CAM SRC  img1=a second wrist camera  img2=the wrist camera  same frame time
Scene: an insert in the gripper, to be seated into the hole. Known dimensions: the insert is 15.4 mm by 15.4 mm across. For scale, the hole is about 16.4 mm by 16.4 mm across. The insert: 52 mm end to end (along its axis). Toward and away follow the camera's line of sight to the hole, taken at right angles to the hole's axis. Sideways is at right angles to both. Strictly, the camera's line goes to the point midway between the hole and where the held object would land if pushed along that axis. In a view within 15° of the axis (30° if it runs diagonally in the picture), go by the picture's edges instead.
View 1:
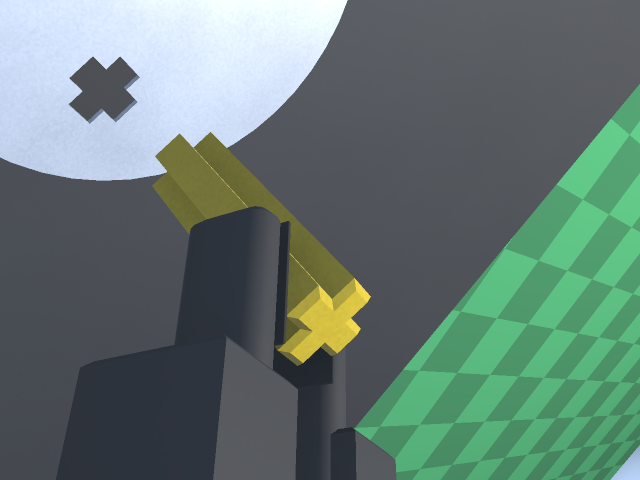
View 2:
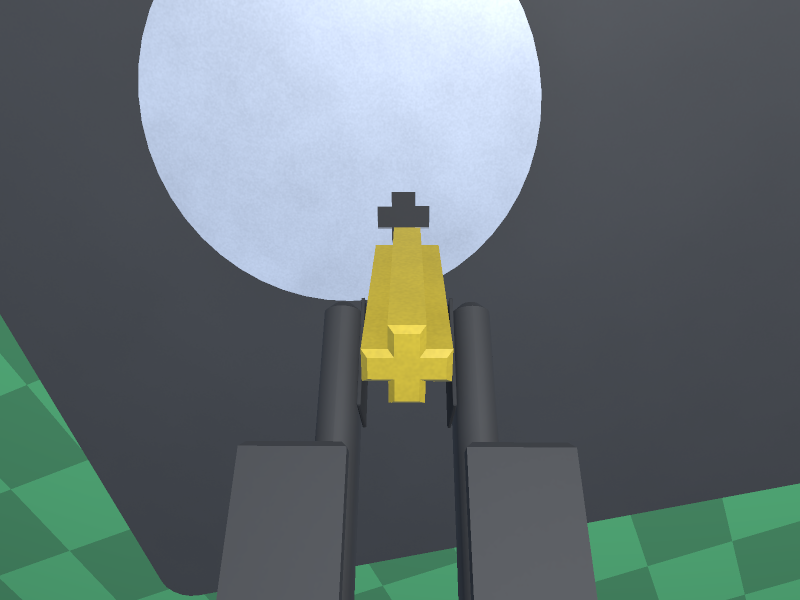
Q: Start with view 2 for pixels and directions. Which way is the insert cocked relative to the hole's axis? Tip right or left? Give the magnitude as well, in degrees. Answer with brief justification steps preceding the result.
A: Tip at [407, 255]
50 mm back along its center line: [406, 363]
If it were straight, that would be at [417, 359]
The difference has a component of 10.5 px left
At about 5.93 px/mm, that's 10.5 / 5.93 = 1.8 mm
Its rear end leans asin(1.8 / 50) = 2° that way, so its tip points right
Final answer: Right, 2°
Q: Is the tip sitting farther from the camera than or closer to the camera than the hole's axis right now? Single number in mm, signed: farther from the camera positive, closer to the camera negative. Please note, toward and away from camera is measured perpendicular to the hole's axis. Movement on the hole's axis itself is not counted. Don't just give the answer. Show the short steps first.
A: View 2: tip at [407, 255], hole at [403, 217]
View 1: tip at [188, 165], hole at [104, 90]
Let g be the gap along the axis, d the offset away from view 2's camera, and s the offset to the right in view 2
s ≈ 0.0 mm
In view 2 it looks 9.4 mm out along the axis: 0.29 g + 0.96 d = 9.4
In view 1 it looks 20.6 mm out along the axis: 0.51 g + 0.13 d + 0.85 s = 20.6
Solving: g = 41.1 mm, d = -2.6 mm
Final answer: -2.6
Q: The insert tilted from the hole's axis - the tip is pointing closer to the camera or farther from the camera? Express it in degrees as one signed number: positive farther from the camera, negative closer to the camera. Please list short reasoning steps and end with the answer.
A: If it were straight, the insert would be seen about 21° from end-on
It's seen about 21° from end-on
Its rear end leans 21 - 21 = 0°
Final answer: 0
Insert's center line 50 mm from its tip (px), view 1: [323, 320]
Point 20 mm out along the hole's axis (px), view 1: [137, 127]
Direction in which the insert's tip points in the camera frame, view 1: [-0.53, -0.54, 0.66]
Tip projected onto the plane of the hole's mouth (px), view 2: [402, 209]
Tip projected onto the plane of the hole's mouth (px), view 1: [112, 82]
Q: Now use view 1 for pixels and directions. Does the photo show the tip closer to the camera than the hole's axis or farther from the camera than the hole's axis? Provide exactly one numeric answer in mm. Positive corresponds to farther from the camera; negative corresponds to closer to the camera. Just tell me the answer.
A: -0.4
